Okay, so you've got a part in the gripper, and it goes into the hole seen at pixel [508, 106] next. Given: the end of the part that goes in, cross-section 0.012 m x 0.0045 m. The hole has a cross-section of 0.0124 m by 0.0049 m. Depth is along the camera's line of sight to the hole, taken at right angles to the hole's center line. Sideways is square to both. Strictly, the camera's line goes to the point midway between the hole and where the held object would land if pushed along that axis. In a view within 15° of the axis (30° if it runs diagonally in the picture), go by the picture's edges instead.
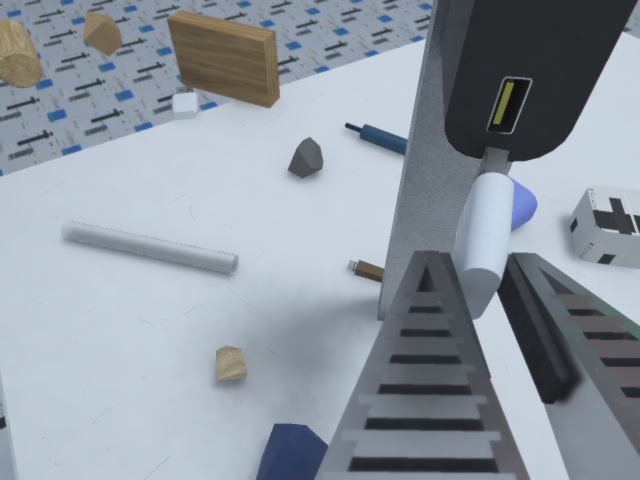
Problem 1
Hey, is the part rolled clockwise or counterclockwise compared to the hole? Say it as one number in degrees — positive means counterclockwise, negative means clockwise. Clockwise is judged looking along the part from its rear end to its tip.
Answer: -2

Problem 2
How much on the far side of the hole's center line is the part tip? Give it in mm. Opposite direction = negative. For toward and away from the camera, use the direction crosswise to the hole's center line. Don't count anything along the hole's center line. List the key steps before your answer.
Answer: Tip at (489, 169), hole at (508, 106)
Gap along the axis ≈ 3.1 mm
Pushed straight in, it lands at (488, 160)
Its miss has a component of 47.9 px farther from the camera
Scale that way ≈ 3.74 px/mm
Offset = 47.9 / 3.74 = 12.8 mm
Answer: 12.8

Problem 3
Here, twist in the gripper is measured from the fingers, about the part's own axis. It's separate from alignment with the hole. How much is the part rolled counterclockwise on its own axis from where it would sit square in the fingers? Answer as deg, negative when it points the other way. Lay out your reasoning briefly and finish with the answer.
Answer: Across its tip, its midline runs from (478, 167) to (499, 171)
Square in the fingers, that would run from (478, 167) to (499, 171)
So it's rolled about 0°
Answer: 0

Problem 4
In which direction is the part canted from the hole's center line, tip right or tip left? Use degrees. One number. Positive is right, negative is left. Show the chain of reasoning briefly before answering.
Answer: Tip at (489, 169)
30 mm back along its center line: (475, 272)
If it were straight, that would be at (503, 277)
The difference has a component of 26.9 px left
At about 5.83 px/mm, that's 26.9 / 5.83 = 4.6 mm
Its rear end leans asin(4.6 / 30) = 9° that way, so its tip points right
Answer: 9

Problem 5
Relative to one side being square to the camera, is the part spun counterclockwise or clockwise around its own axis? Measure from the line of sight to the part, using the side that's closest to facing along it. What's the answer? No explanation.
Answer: clockwise
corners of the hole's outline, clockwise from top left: (505, 77), (531, 79), (510, 133), (487, 130)
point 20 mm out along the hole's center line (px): (521, 170)
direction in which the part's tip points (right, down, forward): [0.32, -0.73, 0.61]
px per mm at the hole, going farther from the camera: 4.1
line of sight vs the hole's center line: 35°
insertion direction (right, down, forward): [0.15, -0.75, 0.64]
